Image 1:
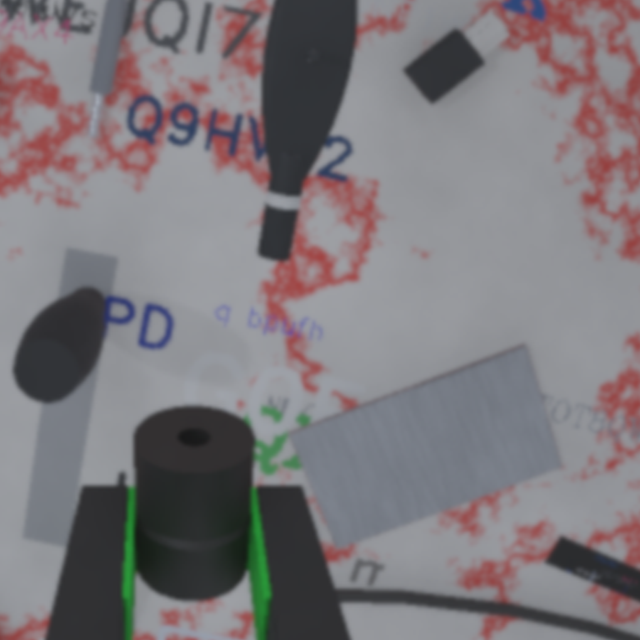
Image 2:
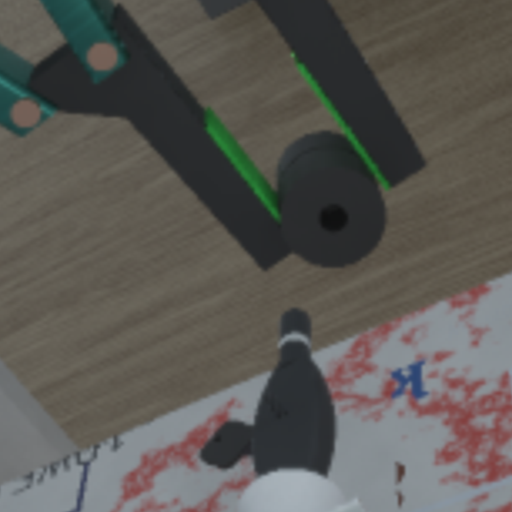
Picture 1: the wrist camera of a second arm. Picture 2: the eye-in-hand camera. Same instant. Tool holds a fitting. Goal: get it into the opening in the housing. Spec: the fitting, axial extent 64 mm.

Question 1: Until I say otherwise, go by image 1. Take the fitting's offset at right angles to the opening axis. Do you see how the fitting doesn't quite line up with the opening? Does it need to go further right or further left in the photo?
It needs to go further left.
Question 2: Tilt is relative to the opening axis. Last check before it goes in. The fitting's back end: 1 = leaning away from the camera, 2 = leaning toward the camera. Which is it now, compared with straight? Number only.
1
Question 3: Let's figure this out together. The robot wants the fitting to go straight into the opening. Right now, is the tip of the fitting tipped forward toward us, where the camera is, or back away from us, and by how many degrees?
Forward toward us, 6 degrees.
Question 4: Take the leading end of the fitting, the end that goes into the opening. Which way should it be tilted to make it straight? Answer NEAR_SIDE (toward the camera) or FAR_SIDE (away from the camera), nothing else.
FAR_SIDE
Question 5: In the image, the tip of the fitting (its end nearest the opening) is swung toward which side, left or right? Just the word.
left
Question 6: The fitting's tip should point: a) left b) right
b
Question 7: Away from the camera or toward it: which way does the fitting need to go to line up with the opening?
toward
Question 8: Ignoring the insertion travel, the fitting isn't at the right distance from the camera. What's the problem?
It's too far from the camera.
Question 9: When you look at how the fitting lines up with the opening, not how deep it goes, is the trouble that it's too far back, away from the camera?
Yes
